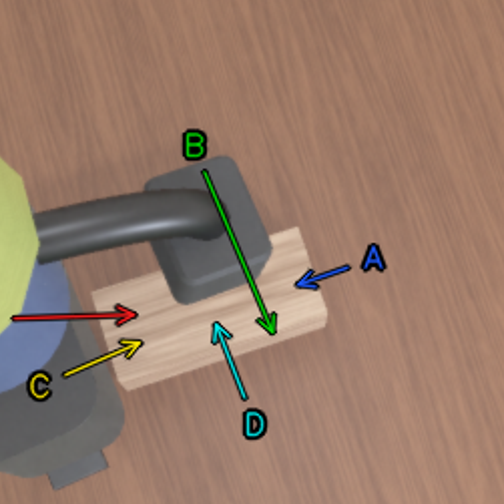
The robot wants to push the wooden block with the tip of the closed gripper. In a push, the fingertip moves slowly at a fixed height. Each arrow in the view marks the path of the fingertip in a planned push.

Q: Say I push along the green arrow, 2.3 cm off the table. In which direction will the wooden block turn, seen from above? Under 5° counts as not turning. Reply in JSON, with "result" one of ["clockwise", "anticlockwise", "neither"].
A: {"result": "clockwise"}
